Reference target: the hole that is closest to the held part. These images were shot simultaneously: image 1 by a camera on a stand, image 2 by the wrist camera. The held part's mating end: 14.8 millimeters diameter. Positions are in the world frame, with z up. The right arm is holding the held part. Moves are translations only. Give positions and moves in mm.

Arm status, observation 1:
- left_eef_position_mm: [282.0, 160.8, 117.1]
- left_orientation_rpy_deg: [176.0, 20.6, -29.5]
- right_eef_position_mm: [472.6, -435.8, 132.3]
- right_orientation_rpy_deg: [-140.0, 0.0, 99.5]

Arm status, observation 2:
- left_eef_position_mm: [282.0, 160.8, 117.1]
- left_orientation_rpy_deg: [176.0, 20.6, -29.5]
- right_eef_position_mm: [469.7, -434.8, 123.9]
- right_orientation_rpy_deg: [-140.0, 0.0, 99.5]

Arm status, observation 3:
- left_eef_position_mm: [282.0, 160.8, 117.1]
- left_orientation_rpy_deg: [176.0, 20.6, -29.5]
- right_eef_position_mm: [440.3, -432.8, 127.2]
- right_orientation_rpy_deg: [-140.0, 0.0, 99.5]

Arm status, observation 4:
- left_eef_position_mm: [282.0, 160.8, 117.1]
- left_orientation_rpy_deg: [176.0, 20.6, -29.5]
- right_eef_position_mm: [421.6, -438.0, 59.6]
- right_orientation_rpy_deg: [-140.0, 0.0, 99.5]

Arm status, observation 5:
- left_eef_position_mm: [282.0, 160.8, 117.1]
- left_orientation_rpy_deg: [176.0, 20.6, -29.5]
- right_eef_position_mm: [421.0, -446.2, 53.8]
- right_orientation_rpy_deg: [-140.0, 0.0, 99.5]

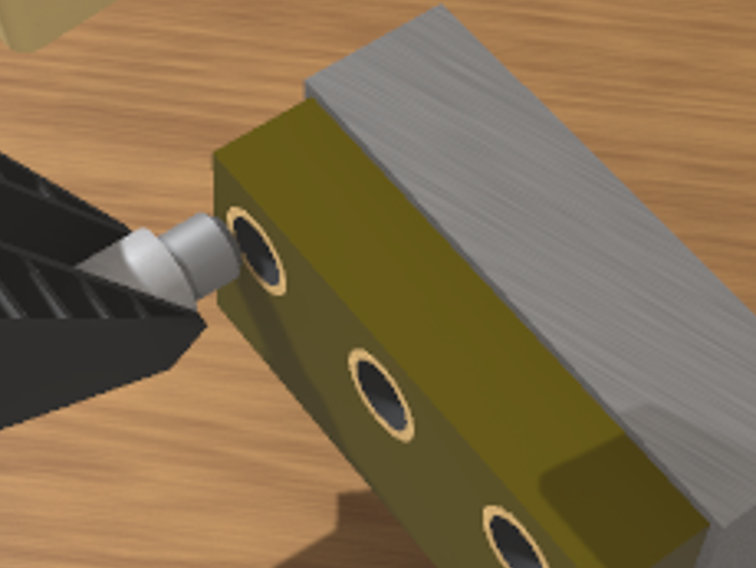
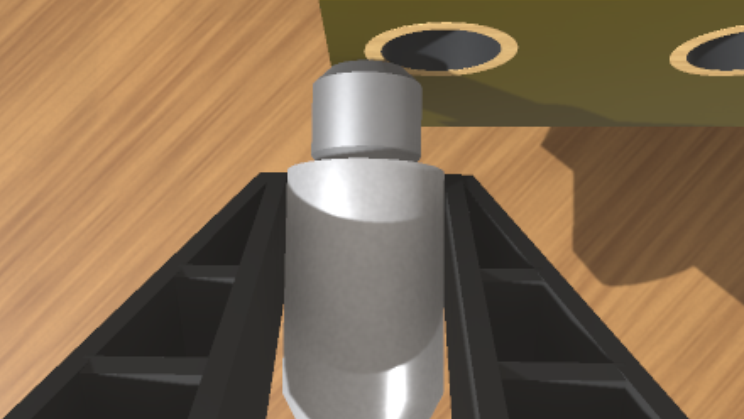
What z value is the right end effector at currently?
53.8

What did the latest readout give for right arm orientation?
[-140.0, 0.0, 99.5]
